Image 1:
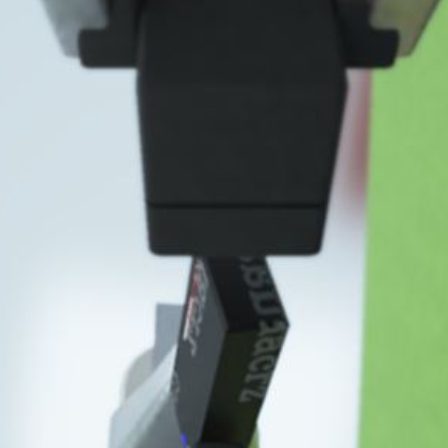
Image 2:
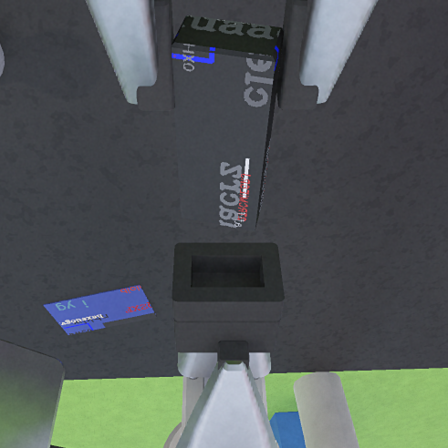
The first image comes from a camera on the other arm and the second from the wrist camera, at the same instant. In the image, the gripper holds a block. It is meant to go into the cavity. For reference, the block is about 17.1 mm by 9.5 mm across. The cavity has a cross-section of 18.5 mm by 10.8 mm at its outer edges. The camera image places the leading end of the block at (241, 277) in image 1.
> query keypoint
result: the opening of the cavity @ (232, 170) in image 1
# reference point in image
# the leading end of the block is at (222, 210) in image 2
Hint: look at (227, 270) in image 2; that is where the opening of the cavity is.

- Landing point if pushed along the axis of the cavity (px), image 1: (247, 180)
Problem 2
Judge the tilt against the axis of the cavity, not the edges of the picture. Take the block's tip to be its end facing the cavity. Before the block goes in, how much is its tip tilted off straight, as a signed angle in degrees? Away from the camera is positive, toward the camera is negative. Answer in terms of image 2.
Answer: +7°
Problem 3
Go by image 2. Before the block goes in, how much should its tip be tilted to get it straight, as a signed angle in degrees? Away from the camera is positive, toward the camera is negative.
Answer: -7°
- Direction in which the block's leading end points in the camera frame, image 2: [0.00, 0.58, 0.82]
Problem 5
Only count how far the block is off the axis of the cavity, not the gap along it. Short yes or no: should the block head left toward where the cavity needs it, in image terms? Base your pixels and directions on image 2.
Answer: No
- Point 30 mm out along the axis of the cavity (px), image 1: (227, 313)
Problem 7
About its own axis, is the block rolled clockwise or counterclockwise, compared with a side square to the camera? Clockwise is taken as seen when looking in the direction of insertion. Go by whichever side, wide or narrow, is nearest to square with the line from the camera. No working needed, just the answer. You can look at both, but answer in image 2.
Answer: Clockwise
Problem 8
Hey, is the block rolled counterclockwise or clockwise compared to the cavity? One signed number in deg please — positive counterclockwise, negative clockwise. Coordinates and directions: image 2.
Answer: -14
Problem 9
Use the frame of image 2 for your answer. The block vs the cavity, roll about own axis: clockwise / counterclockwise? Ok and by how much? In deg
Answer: Clockwise, 14 degrees
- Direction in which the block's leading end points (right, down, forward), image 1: [0.12, -0.59, -0.80]
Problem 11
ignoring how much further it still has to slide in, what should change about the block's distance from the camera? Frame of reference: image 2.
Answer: make it closer
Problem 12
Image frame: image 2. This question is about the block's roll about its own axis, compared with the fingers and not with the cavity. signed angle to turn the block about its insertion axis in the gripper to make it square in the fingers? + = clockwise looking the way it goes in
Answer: -14°
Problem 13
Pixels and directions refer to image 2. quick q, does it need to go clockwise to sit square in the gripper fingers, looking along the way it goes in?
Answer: no
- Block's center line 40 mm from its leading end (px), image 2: (227, 54)
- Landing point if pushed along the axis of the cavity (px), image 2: (220, 265)
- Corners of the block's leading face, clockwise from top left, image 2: (193, 191), (259, 203), (252, 230), (184, 217)
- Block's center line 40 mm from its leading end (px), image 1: (207, 418)
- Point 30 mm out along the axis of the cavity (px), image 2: (231, 178)
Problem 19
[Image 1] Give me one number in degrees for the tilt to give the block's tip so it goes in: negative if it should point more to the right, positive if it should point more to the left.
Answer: +7°
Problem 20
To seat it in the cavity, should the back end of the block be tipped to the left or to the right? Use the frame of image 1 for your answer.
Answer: right
